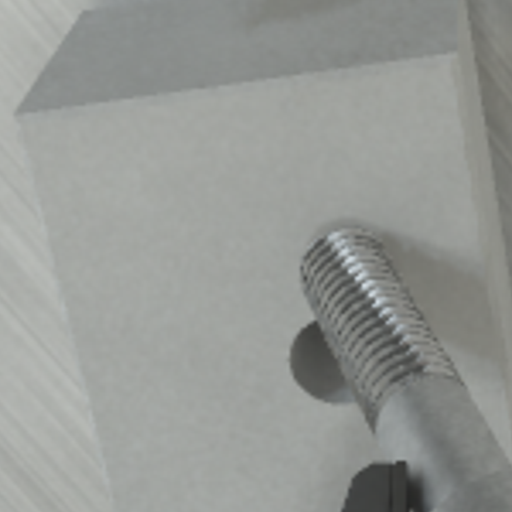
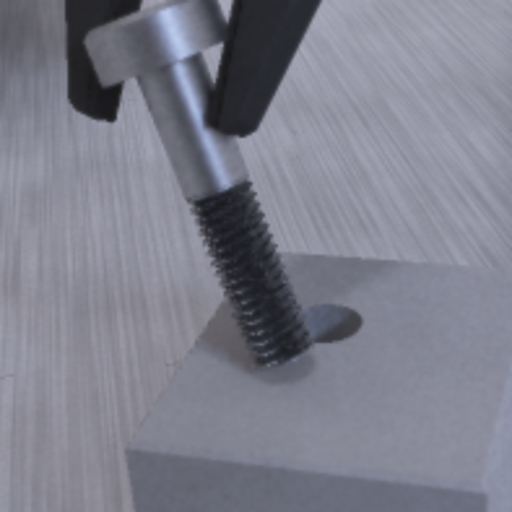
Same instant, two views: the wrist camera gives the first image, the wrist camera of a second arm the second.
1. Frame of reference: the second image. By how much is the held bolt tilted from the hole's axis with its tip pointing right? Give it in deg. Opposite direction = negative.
+16.3
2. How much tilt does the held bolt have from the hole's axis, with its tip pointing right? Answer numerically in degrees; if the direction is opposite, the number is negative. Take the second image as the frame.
+16.3
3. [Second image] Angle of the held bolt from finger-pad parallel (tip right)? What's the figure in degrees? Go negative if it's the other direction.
+21.5
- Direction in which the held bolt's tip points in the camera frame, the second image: [0.35, 0.91, 0.19]
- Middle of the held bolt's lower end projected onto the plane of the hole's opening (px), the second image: (285, 367)
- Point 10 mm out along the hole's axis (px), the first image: (331, 426)
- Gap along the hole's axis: 1.5 mm
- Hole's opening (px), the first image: (340, 359)
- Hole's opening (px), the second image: (324, 323)
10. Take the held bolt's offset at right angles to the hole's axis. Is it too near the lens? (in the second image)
Yes
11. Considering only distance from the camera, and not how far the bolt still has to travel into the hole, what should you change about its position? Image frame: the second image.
Move it farther from the camera
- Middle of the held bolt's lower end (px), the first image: (340, 263)
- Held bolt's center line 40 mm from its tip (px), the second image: (153, 26)
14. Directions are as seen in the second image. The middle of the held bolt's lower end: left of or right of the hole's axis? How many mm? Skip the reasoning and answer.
Left, 5.1 mm
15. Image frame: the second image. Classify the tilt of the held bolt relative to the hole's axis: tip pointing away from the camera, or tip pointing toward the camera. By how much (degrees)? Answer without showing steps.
Toward, 15.5°
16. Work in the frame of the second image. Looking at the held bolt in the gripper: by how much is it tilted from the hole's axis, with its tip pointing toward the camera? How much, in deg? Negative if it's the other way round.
+15.5
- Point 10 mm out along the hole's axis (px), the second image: (319, 251)
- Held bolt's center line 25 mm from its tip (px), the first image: (442, 452)
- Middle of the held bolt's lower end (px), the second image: (284, 356)
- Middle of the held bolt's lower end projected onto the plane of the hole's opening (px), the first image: (341, 254)
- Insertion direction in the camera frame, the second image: [0.07, 0.89, 0.46]
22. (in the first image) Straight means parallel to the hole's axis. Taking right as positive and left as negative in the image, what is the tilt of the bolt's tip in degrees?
-22.2°
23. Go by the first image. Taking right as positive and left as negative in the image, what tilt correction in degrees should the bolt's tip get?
22.2°
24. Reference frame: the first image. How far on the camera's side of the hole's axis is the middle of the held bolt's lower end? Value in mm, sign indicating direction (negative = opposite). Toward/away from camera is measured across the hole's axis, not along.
+10.5
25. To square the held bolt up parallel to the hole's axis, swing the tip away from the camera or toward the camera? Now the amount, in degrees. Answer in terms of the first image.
Away, 3.0°
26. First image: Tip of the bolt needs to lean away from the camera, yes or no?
Yes
